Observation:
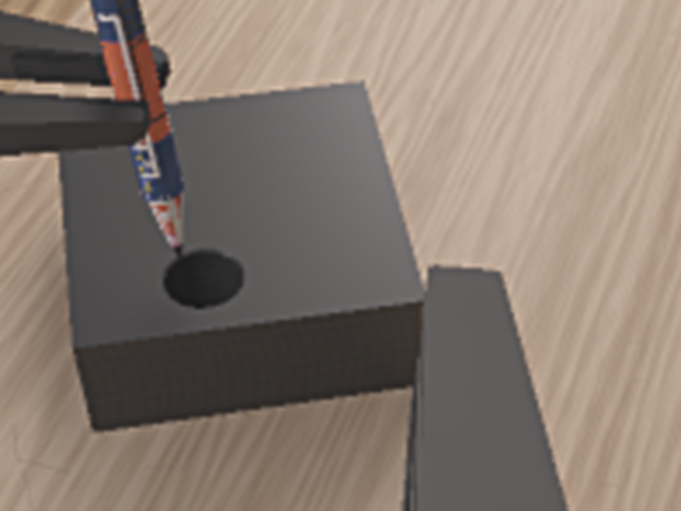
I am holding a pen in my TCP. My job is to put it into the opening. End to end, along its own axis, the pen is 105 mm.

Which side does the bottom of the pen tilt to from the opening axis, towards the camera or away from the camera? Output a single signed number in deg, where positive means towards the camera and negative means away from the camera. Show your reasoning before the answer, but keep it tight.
If it were straight, the pen would be seen about 45° from end-on
It's seen about 56° from end-on
Its top leans 56 - 45 = 11° away from the camera, so its bottom points towards the camera
Answer: +11
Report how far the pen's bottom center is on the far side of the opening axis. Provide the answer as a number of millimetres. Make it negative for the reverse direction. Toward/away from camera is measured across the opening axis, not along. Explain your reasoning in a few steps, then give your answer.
Bottom at (181, 259), opening at (203, 278)
Gap along the axis ≈ 4.5 mm
Pushed straight in, it lands at (183, 275)
Its miss has a component of 5.2 px away from the camera
Scale that way ≈ 3.67 px/mm
Offset = 5.2 / 3.67 = 1.4 mm
Answer: +1.4
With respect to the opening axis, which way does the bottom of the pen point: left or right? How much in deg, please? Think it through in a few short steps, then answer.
Bottom at (181, 259)
50 mm back along its center line: (119, 21)
If it were straight, that would be at (150, 46)
The difference has a component of 27.9 px left
At about 5.99 px/mm, that's 27.9 / 5.99 = 4.7 mm
Its top leans asin(4.7 / 50) = 5° that way, so its bottom points right
Answer: 5 degrees right
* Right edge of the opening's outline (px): (242, 273)
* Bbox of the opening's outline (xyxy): [163, 250, 242, 307]
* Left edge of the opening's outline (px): (163, 283)
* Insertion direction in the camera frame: [-0.01, 0.63, 0.77]
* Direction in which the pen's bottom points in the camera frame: [0.11, 0.75, 0.65]
